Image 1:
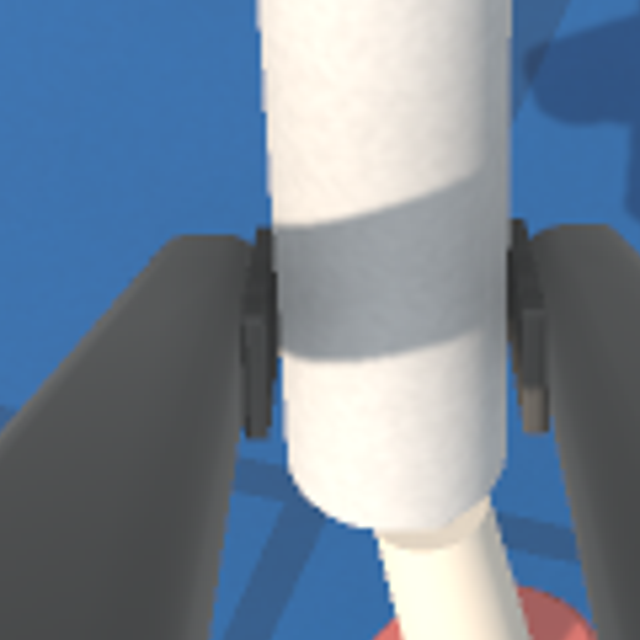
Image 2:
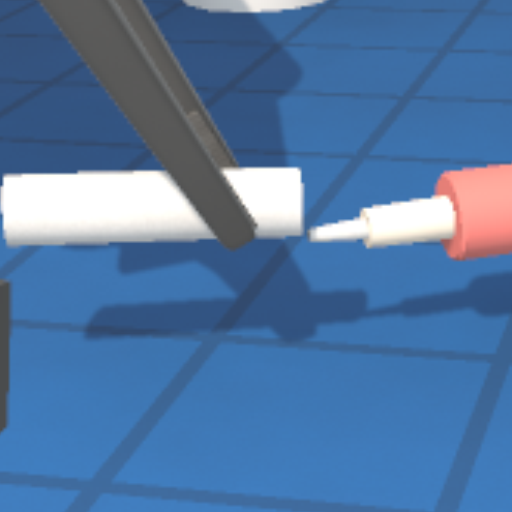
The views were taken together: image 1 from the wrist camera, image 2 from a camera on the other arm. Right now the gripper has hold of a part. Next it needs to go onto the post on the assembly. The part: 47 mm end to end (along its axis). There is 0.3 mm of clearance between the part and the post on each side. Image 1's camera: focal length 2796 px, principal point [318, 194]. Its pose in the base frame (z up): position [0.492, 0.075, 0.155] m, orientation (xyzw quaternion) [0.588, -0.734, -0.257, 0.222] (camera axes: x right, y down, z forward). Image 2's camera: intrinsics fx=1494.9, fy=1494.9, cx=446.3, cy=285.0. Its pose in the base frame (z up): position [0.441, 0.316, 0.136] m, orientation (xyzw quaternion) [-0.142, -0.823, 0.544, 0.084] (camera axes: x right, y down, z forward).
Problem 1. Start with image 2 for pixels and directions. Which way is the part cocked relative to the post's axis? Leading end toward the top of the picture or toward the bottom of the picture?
Down
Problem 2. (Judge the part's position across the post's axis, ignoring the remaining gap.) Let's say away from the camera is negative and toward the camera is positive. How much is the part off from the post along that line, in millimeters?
+2.3 mm
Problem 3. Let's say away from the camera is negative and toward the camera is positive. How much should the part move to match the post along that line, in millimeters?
-2.3 mm
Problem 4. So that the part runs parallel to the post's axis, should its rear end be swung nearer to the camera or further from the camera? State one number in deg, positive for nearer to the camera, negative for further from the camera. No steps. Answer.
9
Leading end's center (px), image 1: [396, 452]
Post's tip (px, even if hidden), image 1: [397, 384]
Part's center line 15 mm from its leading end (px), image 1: [391, 240]
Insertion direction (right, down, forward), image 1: [0.21, 0.75, 0.63]
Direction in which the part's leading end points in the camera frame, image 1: [0.04, 0.74, 0.67]
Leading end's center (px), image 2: [300, 201]
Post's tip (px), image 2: [309, 235]
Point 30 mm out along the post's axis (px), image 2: [126, 260]
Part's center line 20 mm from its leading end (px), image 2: [176, 205]
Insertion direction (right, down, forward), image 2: [0.95, -0.14, 0.29]
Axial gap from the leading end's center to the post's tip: 1.1 mm
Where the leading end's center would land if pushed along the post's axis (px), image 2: [307, 200]
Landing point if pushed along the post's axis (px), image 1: [400, 467]
